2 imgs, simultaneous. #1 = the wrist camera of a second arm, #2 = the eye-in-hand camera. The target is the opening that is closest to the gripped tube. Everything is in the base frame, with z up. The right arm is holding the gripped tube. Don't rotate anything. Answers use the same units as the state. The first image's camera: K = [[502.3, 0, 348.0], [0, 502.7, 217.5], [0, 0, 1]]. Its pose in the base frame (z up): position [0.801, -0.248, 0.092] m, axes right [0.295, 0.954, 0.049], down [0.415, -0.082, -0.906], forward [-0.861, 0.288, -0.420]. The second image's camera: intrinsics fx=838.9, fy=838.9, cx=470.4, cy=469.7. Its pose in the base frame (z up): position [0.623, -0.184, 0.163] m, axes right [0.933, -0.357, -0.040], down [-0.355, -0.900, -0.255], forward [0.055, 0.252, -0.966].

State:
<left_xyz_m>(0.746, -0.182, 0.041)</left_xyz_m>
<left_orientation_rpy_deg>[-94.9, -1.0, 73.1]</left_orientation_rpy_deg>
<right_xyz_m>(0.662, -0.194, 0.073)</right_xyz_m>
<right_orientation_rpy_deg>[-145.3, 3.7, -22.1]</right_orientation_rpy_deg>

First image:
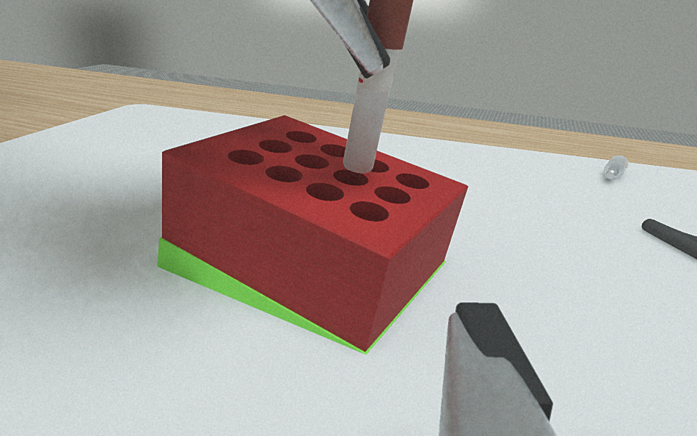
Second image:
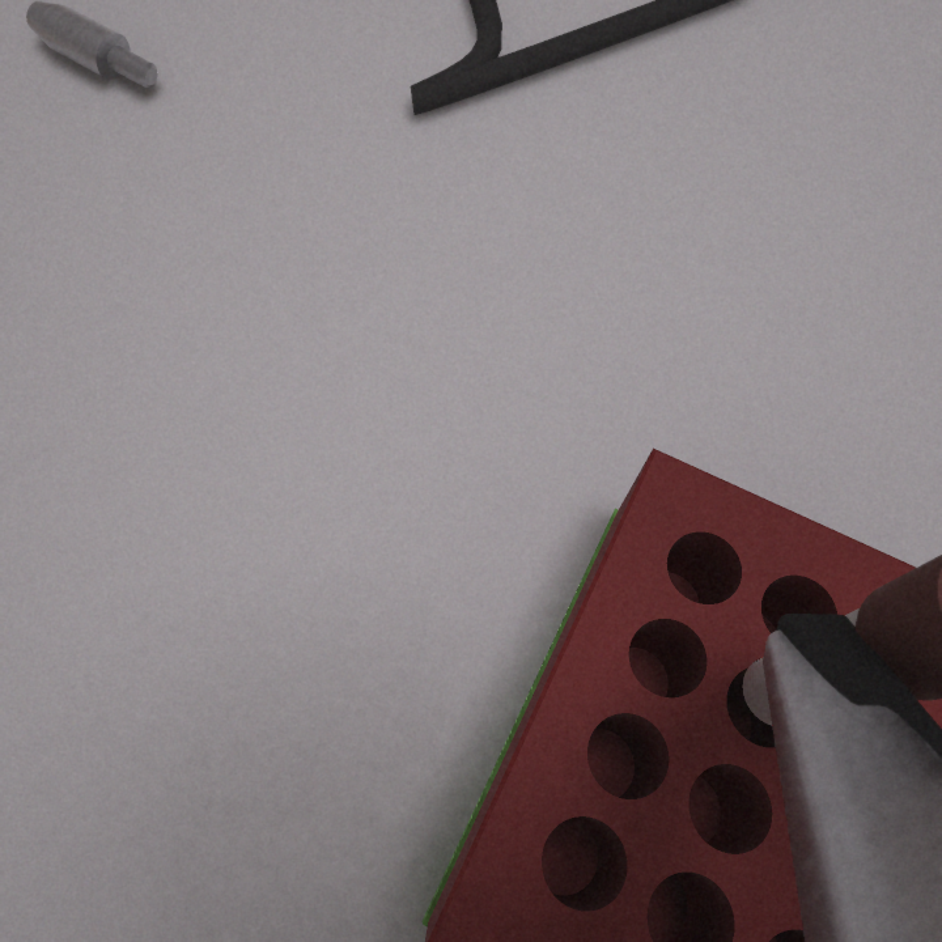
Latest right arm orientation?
[-145.3, 3.7, -22.1]
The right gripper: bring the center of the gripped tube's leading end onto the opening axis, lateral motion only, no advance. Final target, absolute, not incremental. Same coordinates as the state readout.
(0.662, -0.195, 0.073)
